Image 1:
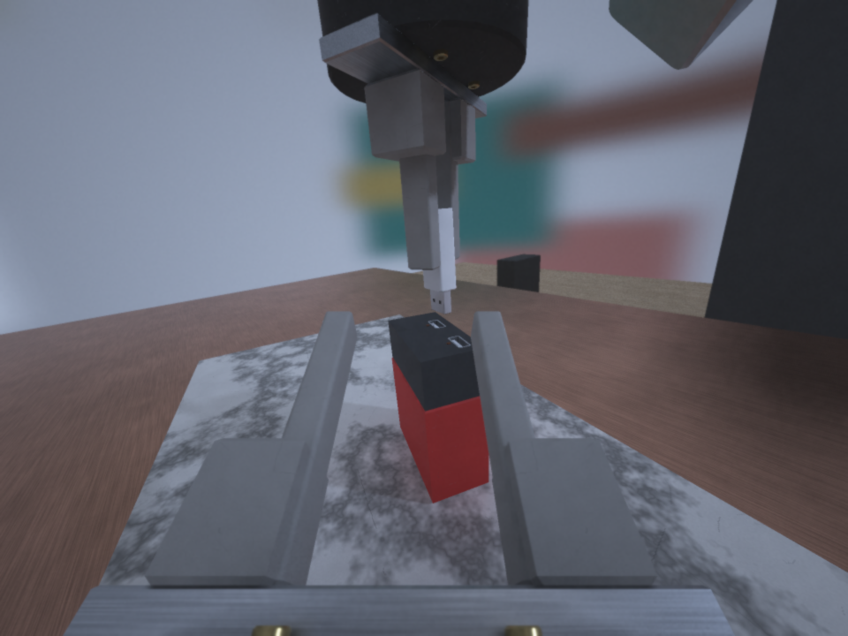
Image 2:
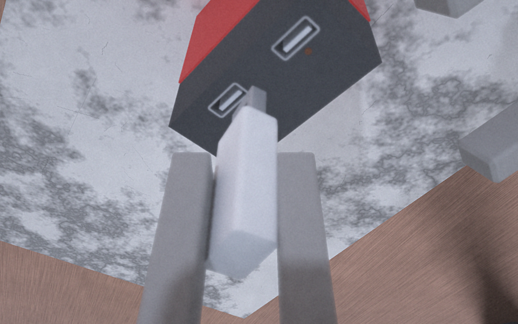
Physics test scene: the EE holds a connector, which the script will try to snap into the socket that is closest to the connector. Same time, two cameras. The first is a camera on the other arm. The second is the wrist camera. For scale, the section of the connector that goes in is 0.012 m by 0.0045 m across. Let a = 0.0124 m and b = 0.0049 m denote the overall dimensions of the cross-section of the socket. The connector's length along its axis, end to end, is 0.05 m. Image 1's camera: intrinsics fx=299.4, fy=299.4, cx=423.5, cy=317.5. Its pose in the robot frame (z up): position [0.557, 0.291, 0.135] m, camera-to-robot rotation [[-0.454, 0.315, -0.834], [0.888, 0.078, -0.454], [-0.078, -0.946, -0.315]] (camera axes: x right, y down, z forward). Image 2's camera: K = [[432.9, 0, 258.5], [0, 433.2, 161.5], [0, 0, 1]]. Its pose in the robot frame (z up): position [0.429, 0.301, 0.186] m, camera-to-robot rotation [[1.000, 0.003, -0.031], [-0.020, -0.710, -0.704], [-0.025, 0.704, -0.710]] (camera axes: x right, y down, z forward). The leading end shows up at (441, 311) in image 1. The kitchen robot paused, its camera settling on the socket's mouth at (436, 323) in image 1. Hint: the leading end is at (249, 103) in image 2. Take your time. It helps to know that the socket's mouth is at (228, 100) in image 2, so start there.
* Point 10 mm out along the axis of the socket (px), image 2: (225, 121)
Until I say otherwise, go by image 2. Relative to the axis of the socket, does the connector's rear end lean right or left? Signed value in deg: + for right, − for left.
0
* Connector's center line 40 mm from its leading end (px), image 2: (241, 217)
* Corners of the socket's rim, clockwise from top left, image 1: (428, 321), (436, 320), (445, 326), (436, 328)
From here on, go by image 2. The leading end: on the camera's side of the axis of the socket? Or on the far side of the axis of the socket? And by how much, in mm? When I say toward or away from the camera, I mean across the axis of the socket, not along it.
Camera's side, 7.5 mm
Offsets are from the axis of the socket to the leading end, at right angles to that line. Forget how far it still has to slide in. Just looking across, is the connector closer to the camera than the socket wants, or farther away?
closer
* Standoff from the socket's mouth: 10.3 mm
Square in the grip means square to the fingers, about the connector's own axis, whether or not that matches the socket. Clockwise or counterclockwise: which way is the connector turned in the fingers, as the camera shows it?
clockwise
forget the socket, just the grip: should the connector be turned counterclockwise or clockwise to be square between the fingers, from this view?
counterclockwise
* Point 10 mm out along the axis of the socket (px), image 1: (435, 306)
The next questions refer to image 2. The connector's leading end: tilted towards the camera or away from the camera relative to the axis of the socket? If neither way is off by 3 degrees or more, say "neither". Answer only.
neither
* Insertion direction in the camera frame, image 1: [0.08, 0.95, 0.31]
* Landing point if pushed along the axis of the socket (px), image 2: (250, 82)
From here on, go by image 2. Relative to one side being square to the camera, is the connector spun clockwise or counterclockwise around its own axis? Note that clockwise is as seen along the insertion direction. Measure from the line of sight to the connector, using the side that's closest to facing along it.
Clockwise
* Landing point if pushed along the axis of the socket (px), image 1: (442, 329)
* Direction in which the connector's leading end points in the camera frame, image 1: [0.08, 0.95, 0.31]
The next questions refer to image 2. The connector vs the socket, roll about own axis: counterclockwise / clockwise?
Counterclockwise
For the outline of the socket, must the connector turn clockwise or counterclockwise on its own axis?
Clockwise
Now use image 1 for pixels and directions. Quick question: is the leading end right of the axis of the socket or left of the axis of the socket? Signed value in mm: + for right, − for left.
2.9
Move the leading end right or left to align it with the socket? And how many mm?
Left, 2.9 mm
